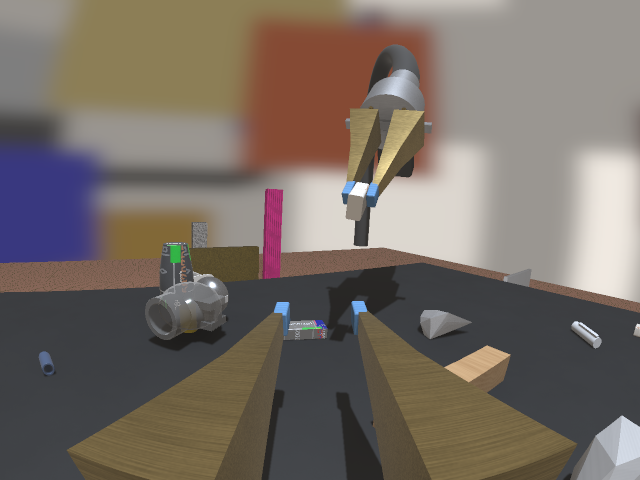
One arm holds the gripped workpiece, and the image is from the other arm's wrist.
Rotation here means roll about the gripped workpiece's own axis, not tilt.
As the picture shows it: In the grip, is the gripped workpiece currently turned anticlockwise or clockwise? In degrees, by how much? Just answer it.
6° clockwise
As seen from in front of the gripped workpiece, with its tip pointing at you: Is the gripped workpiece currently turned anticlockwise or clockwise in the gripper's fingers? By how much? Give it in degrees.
6° clockwise
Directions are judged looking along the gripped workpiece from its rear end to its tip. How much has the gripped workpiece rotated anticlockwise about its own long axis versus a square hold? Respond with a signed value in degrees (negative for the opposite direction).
+6
